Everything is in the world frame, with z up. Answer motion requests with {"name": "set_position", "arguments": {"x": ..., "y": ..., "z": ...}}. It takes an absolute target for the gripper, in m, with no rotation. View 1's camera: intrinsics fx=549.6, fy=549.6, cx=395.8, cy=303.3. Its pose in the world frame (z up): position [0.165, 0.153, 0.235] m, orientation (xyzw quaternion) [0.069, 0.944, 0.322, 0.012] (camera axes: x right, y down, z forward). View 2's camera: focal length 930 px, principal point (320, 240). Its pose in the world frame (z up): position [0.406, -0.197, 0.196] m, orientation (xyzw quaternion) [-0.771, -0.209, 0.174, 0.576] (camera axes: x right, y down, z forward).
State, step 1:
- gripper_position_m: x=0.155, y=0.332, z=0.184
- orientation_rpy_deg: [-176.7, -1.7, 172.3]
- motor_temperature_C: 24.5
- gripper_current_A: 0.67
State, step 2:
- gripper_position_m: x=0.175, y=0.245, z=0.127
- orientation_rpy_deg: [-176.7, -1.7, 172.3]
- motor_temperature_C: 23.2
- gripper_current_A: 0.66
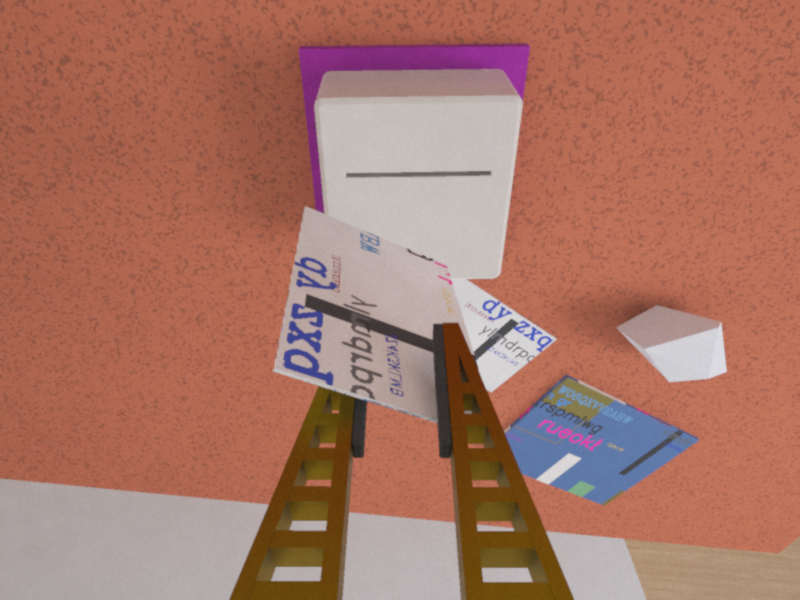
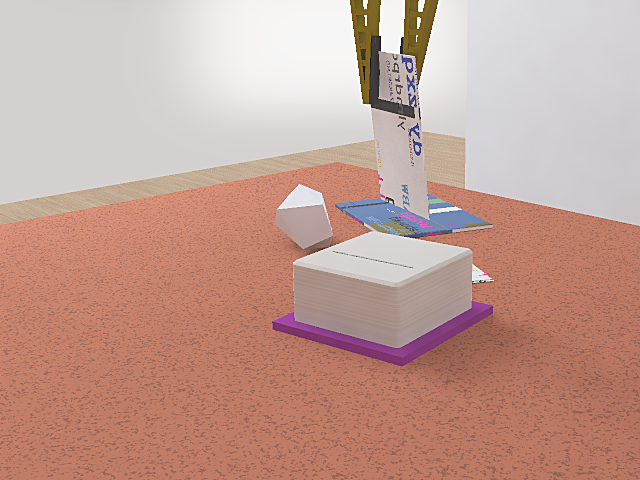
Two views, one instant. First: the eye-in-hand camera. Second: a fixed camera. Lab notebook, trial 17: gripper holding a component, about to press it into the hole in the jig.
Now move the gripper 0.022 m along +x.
{"name": "set_position", "arguments": {"x": 0.197, "y": 0.245, "z": 0.127}}
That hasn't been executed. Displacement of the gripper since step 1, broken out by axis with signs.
x=0.020, y=-0.087, z=-0.057
